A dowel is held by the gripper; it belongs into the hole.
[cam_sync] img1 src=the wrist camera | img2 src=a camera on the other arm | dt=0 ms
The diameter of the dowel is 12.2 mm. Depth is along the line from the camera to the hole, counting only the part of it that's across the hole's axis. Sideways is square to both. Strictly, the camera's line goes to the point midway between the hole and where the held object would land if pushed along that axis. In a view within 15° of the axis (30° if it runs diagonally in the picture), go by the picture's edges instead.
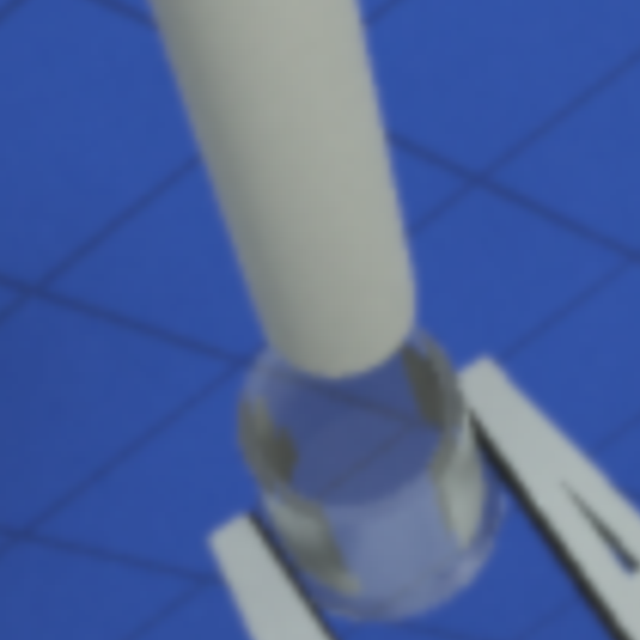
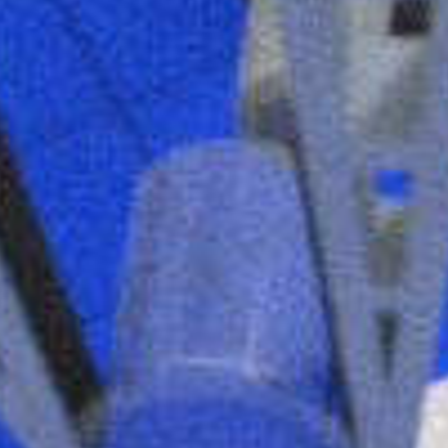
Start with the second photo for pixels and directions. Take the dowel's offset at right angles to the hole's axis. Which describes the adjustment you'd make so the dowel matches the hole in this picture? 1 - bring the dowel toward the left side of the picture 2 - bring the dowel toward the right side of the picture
1
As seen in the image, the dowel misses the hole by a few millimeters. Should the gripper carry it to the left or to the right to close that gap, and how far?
To the left, 3.4 mm
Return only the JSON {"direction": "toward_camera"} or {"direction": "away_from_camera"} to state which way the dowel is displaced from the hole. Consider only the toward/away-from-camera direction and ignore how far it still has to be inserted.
{"direction": "away_from_camera"}
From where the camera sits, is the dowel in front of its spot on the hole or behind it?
behind
